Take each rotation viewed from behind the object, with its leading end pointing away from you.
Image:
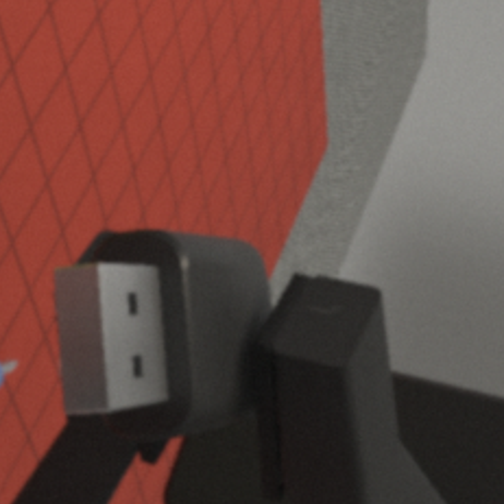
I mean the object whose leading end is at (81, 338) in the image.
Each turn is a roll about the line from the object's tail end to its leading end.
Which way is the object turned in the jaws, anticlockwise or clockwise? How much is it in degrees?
16.9° clockwise
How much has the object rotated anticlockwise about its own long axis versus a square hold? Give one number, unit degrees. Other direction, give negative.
-16.9
